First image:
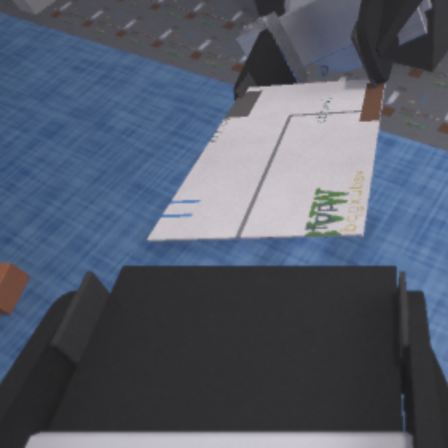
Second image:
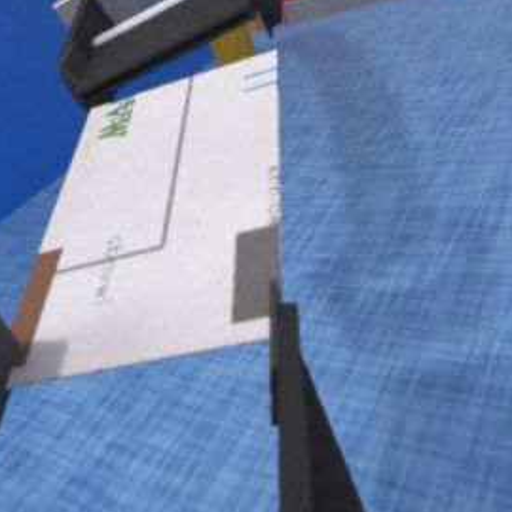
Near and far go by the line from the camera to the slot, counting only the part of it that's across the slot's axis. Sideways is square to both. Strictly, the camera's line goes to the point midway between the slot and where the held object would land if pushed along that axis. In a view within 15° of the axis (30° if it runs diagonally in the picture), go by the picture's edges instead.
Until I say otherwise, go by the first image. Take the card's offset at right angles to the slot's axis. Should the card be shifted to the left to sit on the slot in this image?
No
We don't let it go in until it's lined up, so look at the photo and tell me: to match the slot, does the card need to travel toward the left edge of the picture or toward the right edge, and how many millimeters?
Toward the right edge, 3.7 mm
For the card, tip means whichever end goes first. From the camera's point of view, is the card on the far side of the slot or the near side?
The far side
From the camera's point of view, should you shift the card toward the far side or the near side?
The near side
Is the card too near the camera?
No
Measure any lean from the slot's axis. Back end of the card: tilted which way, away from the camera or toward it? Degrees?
Away from the camera, 3°
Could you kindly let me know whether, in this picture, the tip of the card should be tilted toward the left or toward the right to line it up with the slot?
The tip should be tilted toward the right.
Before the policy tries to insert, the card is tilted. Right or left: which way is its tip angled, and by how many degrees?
Left, 6 degrees
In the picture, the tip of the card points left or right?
left
